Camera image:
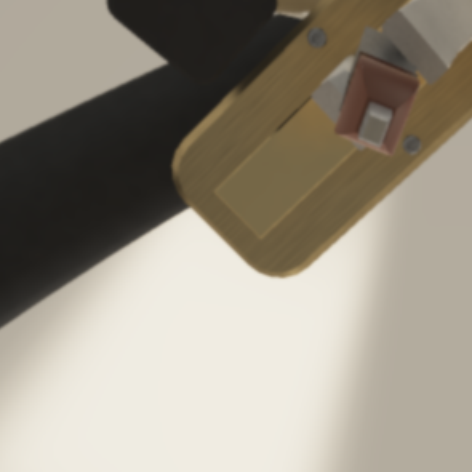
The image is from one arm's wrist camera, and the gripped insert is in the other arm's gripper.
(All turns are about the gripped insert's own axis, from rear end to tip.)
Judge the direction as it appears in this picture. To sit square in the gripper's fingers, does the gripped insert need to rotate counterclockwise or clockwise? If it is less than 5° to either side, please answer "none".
Clockwise
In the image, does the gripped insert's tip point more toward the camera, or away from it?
Toward
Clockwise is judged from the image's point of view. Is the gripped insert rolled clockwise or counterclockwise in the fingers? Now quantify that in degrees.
Counterclockwise, 26°
